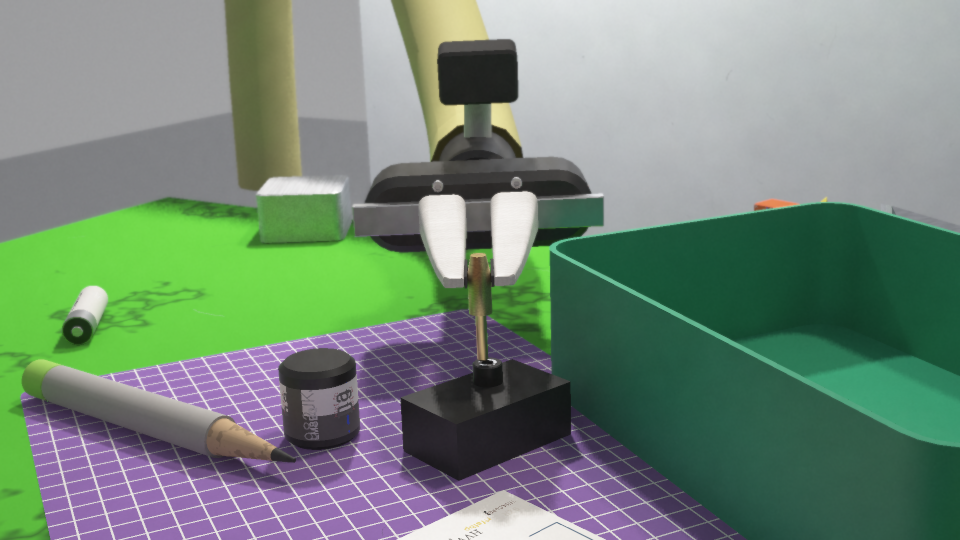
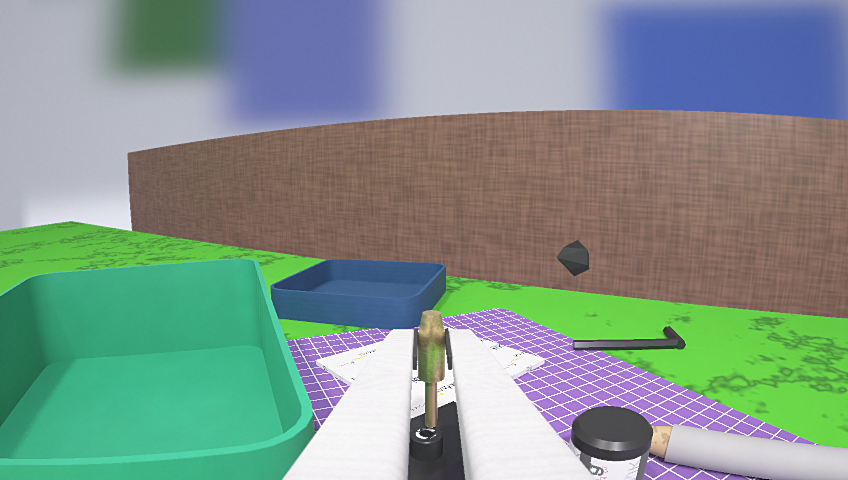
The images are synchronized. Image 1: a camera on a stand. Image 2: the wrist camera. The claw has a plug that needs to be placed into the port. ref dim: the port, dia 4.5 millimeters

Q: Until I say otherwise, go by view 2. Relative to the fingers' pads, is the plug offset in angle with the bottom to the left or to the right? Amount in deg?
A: 0°
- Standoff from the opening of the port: 1.9 mm
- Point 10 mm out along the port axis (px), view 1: (486, 336)
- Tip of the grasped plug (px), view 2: (431, 425)
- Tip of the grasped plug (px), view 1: (482, 359)
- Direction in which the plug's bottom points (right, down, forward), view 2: [0.00, 0.99, 0.16]
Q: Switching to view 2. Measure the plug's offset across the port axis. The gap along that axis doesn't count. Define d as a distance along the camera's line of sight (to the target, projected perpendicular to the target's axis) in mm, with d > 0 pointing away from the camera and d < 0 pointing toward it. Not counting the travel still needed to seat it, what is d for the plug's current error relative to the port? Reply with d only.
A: 1.9
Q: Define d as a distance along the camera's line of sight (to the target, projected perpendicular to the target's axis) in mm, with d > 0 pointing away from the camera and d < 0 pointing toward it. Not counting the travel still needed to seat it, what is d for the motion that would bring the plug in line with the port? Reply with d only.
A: -1.9
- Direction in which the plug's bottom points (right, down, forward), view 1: [0.04, 0.96, 0.29]
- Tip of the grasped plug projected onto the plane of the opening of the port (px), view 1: (483, 364)
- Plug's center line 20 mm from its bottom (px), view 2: (431, 371)
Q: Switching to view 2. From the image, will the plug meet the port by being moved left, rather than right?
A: Yes
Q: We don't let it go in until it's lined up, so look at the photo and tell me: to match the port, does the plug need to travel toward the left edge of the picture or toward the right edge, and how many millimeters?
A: Toward the left edge, 1.6 mm
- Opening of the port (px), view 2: (426, 433)
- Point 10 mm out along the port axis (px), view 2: (425, 407)
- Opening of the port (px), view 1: (487, 362)
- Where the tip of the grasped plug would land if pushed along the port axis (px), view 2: (431, 430)
